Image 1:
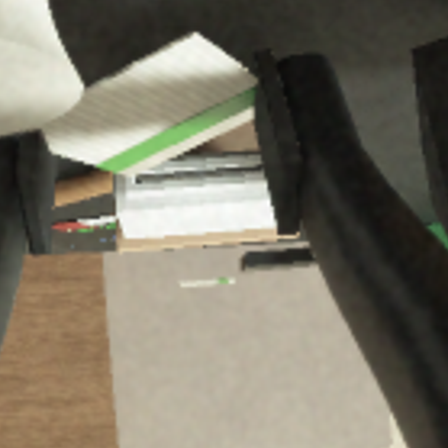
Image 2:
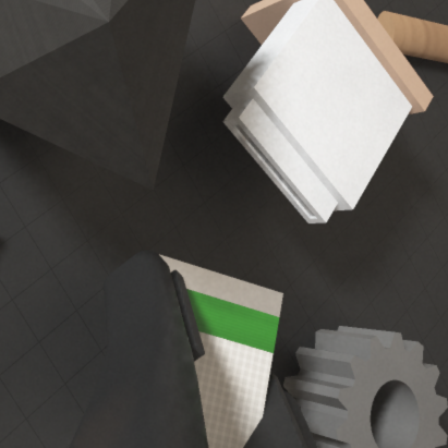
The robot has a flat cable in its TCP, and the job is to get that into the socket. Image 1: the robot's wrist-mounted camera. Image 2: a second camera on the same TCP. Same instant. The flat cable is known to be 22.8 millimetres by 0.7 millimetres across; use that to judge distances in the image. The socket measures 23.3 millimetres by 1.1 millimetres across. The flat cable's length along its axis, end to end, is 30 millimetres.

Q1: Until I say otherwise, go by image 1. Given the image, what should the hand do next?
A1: Swing the flat cable's tail end 24° right and 4° up in the image, pivoting on its leading end. Twist it 15° clockwise, as seen from its tail end. Move the flat cable 1.7 mm right and 0.6 mm up in the image. Then slide it straight in.

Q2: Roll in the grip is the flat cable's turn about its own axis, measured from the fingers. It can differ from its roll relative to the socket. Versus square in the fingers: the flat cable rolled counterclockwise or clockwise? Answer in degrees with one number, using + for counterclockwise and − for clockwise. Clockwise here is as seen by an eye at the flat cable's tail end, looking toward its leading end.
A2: 16

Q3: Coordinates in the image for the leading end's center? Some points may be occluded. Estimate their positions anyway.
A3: (207, 138)

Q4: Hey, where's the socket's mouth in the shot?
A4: (213, 171)

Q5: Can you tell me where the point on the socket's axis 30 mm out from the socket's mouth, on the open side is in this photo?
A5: (223, 116)

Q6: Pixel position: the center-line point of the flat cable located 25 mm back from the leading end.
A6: (115, 96)

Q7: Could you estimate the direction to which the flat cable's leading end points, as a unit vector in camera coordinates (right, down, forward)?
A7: [0.33, 0.16, 0.93]

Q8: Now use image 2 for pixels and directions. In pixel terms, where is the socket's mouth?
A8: (275, 172)

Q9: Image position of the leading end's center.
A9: (220, 274)

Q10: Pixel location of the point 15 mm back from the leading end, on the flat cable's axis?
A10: (202, 366)

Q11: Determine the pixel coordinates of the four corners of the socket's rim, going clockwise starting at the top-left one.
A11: (233, 126), (238, 125), (314, 217), (310, 217)

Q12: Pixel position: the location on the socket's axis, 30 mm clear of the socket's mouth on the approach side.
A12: (187, 304)

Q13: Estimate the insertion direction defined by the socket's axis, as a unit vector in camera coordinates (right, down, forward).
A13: [0.59, -0.70, 0.41]

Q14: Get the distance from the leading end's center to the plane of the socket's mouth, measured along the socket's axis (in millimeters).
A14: 22.1 mm

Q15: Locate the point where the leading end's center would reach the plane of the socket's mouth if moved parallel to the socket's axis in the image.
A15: (282, 179)

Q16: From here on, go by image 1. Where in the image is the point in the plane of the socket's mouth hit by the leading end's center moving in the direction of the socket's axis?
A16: (202, 175)

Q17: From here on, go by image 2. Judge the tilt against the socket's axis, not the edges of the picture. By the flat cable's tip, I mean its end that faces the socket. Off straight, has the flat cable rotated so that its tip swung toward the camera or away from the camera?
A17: Toward the camera

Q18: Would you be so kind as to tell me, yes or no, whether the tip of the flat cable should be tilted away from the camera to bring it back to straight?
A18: Yes

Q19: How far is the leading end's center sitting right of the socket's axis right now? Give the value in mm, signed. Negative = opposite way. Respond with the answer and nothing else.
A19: 1.7

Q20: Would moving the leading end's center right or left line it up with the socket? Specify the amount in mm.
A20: left, 1.7 mm

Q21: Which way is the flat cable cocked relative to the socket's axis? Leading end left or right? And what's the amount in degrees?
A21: left, 21°

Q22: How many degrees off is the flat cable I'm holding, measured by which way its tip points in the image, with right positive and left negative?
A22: -21°
